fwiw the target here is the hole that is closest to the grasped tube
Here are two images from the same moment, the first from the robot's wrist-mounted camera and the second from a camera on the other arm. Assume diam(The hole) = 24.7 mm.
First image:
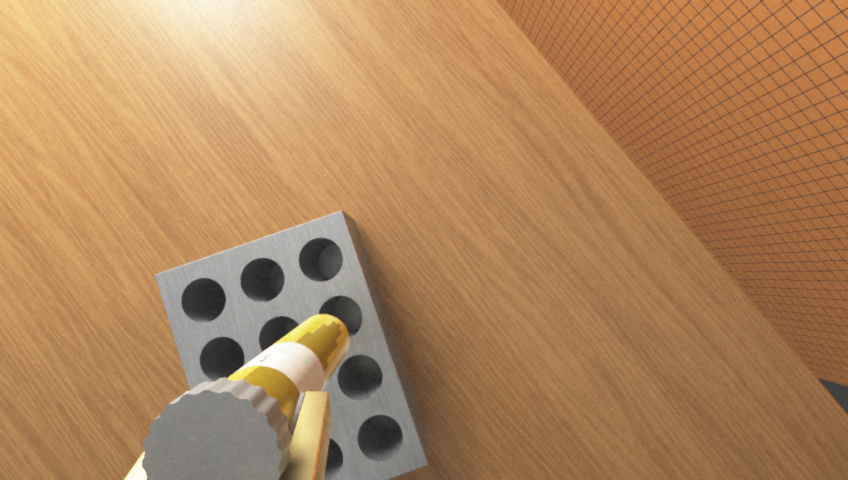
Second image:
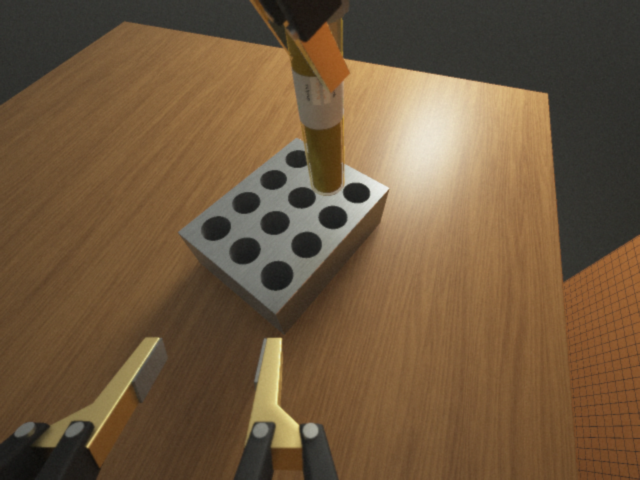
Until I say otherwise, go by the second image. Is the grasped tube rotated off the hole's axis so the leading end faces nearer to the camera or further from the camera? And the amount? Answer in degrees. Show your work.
Leading end at (327, 183)
50 mm back along its center line: (322, 125)
If it were straight, that would be at (328, 122)
The difference has a component of 2.5 px nearer to the camera
At about 1.13 px/mm, that's 2.5 / 1.13 = 2.2 mm
Its rear end leans asin(2.2 / 50) = 3° that way, so its leading end points further from the camera
Final answer: Further, 3°

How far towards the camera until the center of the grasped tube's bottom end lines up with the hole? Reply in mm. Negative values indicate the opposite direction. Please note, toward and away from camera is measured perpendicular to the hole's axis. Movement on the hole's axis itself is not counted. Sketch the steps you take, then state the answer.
Leading end at (327, 183), hole at (332, 217)
Gap along the axis ≈ 44.6 mm
Pushed straight in, it lands at (327, 220)
Its miss has a component of 3.4 px nearer to the camera
Scale that way ≈ 0.97 px/mm
Offset = 3.4 / 0.97 = 3.5 mm
Final answer: -3.5
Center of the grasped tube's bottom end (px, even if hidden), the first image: (323, 340)
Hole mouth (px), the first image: (340, 318)
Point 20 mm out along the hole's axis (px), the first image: (333, 321)
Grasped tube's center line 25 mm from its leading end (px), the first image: (310, 353)
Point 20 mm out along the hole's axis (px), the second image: (333, 201)
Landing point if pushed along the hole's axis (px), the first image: (340, 328)

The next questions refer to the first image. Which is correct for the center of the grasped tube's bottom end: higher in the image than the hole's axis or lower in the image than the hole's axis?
Lower

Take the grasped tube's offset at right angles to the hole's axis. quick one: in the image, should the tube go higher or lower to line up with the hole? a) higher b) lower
a
